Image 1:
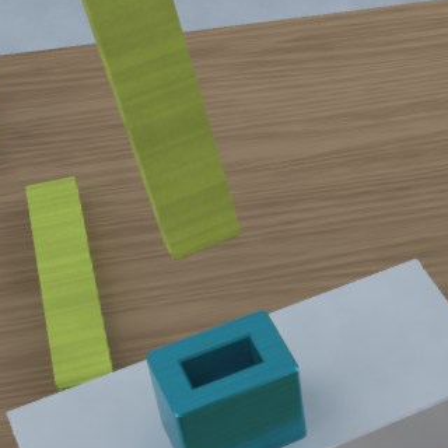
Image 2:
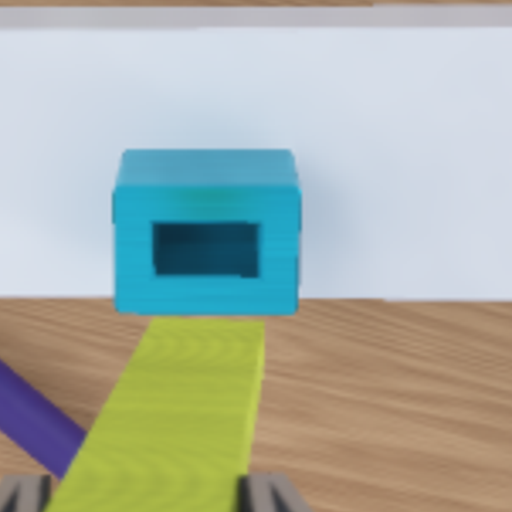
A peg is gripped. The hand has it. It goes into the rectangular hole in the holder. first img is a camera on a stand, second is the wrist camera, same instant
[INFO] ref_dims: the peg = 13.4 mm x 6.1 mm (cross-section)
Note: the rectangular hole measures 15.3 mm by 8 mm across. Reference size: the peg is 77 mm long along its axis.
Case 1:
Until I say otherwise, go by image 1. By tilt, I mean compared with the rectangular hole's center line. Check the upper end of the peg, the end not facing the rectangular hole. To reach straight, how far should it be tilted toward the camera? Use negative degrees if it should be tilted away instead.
7°
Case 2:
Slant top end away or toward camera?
toward
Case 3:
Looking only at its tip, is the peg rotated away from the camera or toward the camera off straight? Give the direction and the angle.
Toward the camera, 7°
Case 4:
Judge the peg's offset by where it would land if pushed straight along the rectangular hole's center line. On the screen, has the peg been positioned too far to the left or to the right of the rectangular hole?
It has been positioned too far to the right.
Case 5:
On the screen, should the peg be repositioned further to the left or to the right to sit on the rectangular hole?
It should be repositioned further to the left.
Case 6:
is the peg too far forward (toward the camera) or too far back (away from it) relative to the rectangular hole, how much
too far forward, 0.7 mm
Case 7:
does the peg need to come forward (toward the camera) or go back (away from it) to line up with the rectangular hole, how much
back, 0.7 mm
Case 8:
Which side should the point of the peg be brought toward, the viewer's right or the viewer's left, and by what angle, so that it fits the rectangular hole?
The viewer's left, 6°
